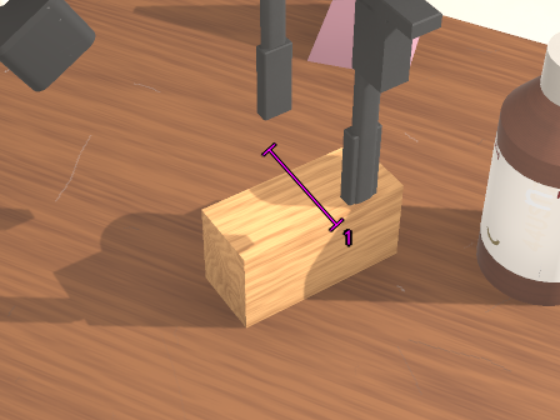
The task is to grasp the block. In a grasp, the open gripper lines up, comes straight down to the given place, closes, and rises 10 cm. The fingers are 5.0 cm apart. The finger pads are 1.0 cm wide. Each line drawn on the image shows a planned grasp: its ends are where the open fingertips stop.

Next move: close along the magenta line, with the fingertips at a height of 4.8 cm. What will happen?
The fingers miss it, and close on air.
